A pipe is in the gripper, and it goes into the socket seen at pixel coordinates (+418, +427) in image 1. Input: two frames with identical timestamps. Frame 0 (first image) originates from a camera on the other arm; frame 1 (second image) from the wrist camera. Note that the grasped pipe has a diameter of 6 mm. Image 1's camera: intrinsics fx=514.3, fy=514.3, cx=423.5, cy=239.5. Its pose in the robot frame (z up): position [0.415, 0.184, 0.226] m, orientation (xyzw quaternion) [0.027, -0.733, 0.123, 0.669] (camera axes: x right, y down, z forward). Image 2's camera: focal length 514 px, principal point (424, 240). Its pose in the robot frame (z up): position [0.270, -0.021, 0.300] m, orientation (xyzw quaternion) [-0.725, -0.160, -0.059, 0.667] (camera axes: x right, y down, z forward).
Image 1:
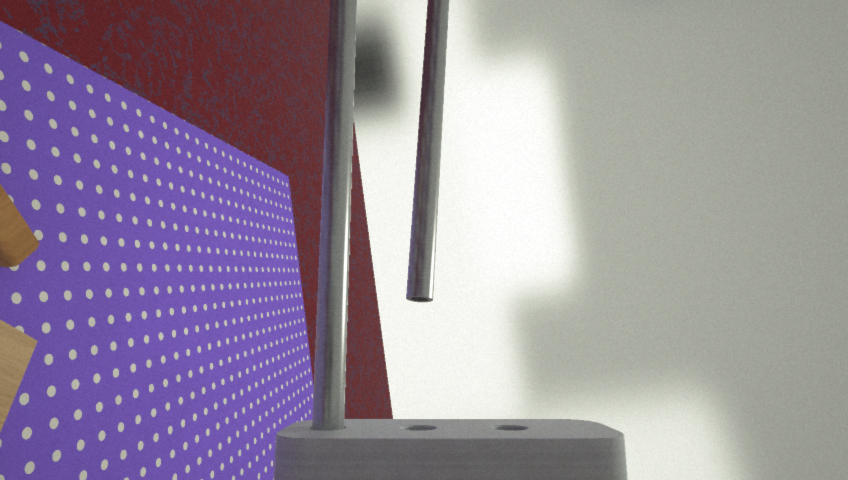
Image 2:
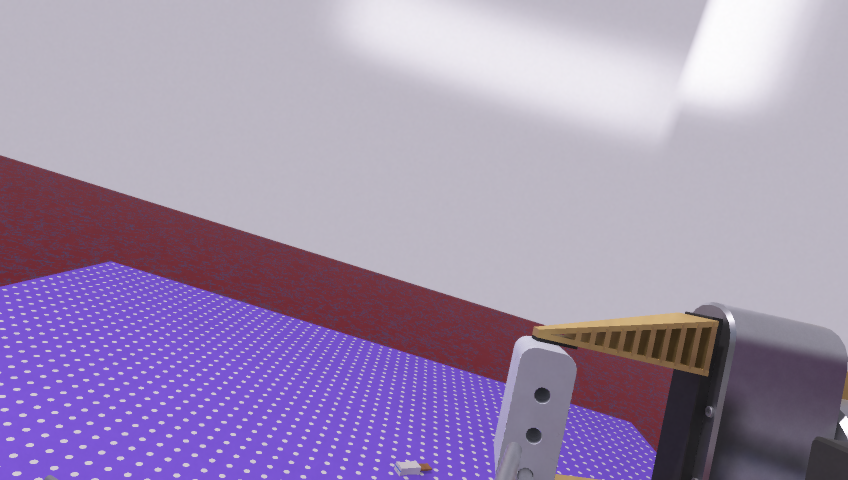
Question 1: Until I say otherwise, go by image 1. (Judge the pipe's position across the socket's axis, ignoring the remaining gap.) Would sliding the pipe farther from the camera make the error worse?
Yes
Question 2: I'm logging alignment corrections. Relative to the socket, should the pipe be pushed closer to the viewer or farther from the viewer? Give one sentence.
It should be pushed closer to the viewer.
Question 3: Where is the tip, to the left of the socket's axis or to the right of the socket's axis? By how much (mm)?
0 mm
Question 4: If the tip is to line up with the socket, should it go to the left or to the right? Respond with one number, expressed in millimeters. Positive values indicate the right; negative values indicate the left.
0
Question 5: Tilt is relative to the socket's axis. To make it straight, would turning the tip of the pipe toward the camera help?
No
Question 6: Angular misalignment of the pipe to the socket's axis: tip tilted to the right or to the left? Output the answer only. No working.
Left
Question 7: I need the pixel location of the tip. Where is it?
(419, 299)
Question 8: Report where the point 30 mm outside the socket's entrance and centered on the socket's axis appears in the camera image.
(419, 272)
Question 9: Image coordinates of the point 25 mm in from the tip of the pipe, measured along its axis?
(426, 196)
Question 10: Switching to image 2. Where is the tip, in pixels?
(514, 450)
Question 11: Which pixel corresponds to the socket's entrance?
(533, 435)
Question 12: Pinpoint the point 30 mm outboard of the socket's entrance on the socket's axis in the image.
(541, 461)
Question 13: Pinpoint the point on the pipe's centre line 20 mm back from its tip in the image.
(509, 464)
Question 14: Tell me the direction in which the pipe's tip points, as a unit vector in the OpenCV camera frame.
[0.24, 0.15, 0.96]
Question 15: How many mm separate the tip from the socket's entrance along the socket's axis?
25 mm
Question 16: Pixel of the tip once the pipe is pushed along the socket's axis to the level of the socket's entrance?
(510, 429)
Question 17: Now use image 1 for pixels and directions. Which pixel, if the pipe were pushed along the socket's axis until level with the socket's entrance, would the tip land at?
(419, 420)
